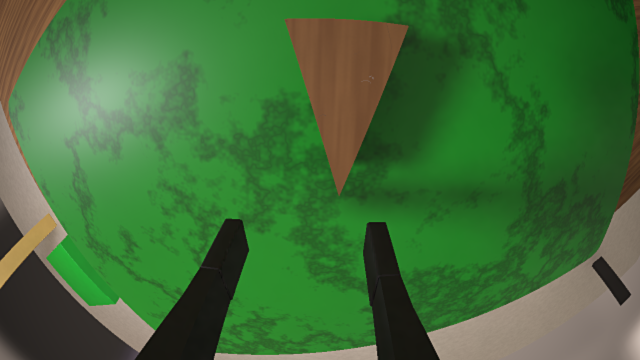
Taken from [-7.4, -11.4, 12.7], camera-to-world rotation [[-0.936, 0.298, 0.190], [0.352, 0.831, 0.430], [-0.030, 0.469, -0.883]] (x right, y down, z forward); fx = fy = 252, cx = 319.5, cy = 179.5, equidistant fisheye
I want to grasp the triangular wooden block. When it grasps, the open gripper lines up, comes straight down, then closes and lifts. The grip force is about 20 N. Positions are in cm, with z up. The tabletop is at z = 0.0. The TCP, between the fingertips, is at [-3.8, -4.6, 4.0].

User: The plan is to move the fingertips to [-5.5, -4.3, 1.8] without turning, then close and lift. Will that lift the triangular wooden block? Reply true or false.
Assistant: false

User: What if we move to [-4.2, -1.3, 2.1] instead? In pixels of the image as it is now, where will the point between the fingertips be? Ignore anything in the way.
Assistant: [335, 255]

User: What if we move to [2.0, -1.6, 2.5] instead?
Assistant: [241, 274]

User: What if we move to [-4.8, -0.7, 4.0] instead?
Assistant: [350, 284]

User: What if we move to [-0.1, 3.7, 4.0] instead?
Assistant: [302, 331]
